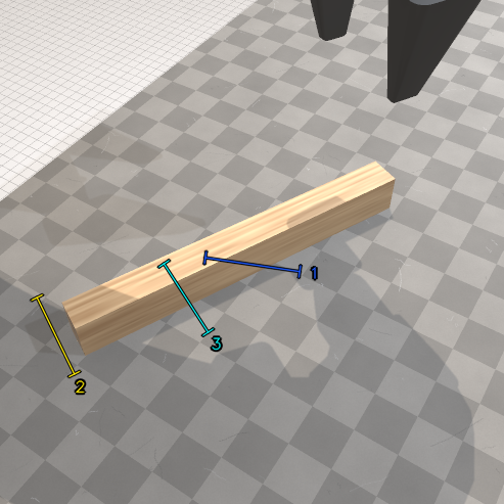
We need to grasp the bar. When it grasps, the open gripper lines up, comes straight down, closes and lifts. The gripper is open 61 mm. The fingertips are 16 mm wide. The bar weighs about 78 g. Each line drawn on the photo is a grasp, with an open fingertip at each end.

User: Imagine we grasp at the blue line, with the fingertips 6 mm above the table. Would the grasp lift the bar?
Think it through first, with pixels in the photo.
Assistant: Open fingertips: [205, 257] and [299, 271]
Way in: a finger hits the bar at [195, 242].
Answer: No.
